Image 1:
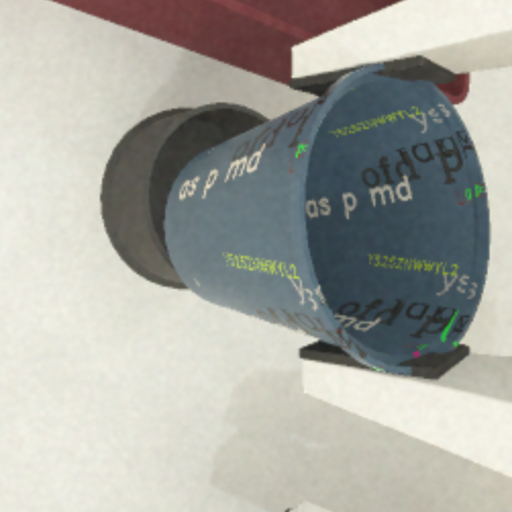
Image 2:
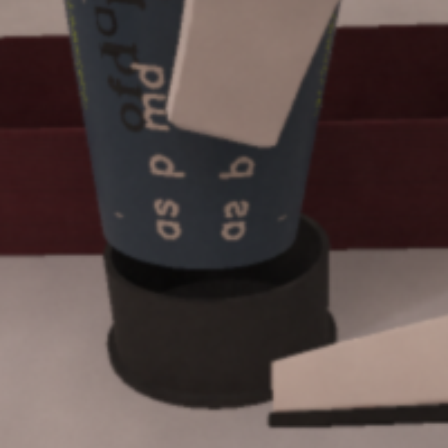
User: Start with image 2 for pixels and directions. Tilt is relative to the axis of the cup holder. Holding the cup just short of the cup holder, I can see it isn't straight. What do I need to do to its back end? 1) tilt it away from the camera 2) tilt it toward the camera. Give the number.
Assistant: 2
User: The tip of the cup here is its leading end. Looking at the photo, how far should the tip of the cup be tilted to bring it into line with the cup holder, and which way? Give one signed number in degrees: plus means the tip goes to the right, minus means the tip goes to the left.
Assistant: 5°
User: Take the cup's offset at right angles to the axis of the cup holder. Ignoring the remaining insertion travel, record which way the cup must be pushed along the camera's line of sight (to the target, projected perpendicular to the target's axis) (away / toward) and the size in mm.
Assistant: Away, 7 mm
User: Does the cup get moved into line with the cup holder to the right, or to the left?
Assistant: right
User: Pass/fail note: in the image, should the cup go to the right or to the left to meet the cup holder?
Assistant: To the right
